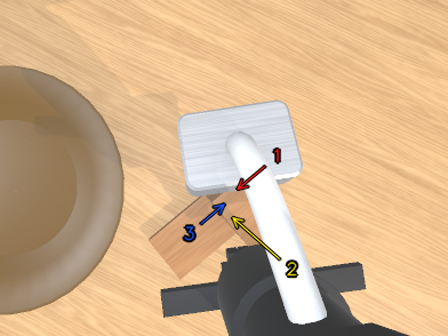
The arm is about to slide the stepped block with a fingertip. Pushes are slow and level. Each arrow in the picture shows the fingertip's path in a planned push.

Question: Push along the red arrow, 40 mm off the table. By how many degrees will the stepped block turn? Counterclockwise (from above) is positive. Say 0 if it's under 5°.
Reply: 21
